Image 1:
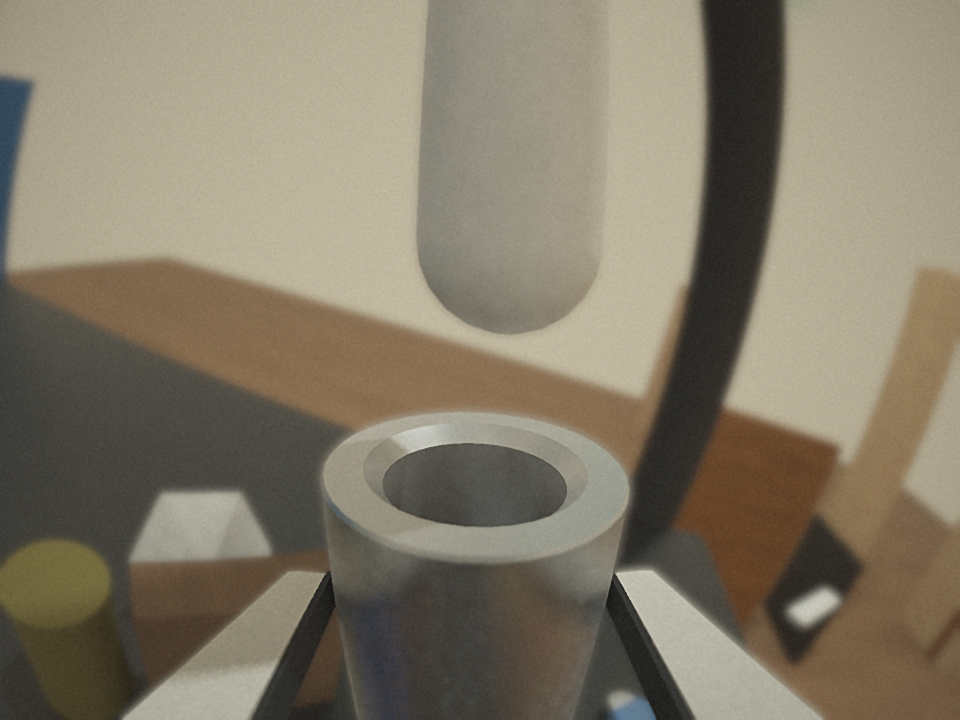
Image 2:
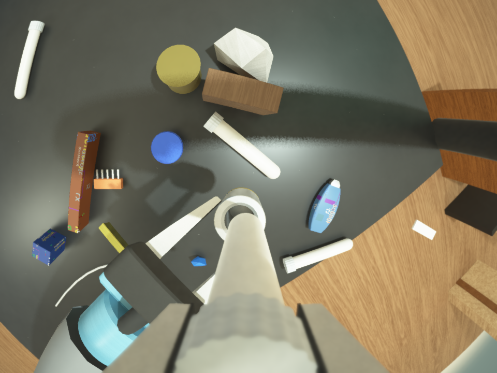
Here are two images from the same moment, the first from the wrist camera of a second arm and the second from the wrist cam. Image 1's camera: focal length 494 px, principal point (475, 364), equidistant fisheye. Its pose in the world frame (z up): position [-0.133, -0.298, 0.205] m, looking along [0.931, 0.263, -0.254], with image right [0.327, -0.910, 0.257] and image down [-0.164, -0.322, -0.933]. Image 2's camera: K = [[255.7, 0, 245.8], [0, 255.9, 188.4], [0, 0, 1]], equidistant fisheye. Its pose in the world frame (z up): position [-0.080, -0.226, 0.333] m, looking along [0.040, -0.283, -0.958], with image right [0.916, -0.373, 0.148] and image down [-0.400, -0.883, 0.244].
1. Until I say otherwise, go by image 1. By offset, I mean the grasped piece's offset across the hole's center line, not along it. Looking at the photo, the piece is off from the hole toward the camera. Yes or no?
No
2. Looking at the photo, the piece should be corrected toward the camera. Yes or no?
Yes
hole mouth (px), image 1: (475, 464)
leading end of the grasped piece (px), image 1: (505, 331)
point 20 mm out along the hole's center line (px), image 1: (484, 276)
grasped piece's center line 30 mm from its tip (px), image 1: (517, 50)
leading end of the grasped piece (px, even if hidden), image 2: (245, 226)
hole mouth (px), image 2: (239, 221)
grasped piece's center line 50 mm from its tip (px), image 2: (245, 255)
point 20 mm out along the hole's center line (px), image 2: (239, 228)
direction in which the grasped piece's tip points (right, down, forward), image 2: [0.00, -0.09, 1.00]
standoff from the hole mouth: 14 mm
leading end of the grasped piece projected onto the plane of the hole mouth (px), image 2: (245, 221)
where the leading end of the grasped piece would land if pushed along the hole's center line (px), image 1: (497, 454)
